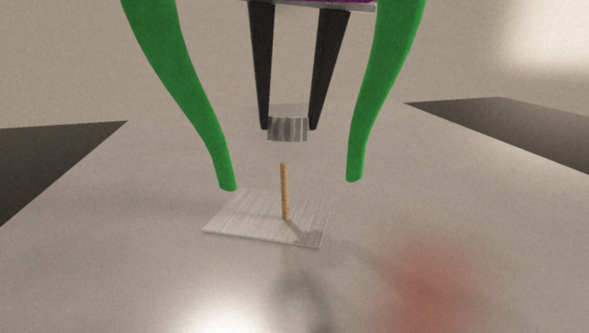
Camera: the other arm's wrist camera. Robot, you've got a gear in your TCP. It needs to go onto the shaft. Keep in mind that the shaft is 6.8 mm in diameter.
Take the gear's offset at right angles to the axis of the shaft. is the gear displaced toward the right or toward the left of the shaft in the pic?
toward the right
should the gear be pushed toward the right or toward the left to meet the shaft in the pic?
toward the left
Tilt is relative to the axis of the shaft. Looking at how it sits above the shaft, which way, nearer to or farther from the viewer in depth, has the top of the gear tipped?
Away from the viewer
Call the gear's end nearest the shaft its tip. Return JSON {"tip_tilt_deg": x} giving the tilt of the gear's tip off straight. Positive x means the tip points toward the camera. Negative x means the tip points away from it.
{"tip_tilt_deg": 11.8}
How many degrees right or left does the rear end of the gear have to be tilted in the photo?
3.0° left.
